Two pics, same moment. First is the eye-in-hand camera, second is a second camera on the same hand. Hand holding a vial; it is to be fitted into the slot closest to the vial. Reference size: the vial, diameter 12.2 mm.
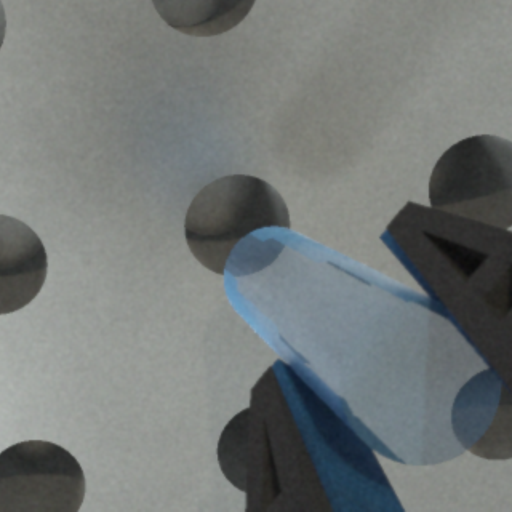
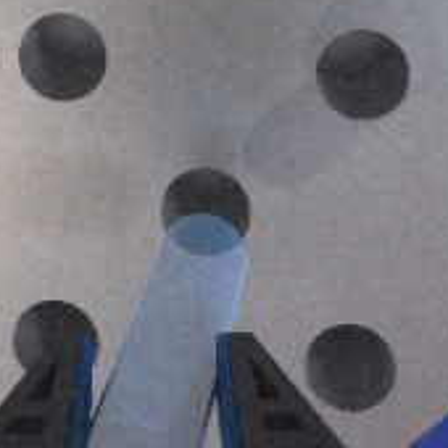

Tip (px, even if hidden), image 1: (272, 276)
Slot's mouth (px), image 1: (237, 226)
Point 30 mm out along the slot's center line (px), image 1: (303, 318)
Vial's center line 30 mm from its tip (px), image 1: (372, 348)
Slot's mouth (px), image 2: (205, 212)
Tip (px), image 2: (206, 249)
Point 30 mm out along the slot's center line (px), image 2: (194, 328)
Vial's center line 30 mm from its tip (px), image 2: (154, 410)
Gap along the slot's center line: 14.3 mm
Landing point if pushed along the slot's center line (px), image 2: (210, 201)
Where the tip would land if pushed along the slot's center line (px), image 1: (244, 237)

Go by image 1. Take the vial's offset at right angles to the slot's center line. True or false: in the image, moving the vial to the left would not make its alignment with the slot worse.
True

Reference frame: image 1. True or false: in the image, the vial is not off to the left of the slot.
True

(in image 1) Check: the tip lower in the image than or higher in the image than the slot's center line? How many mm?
Lower, 1.6 mm

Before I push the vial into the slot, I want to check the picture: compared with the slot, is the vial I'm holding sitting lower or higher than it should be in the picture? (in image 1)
lower

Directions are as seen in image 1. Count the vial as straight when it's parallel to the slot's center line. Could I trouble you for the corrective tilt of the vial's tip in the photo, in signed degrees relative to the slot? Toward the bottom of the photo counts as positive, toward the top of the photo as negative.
-10°

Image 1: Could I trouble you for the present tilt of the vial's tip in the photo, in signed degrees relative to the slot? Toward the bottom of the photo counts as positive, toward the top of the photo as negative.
+10°

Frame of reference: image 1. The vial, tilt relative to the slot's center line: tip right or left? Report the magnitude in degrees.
Left, 1°

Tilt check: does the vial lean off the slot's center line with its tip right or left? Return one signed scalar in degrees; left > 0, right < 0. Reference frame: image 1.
1
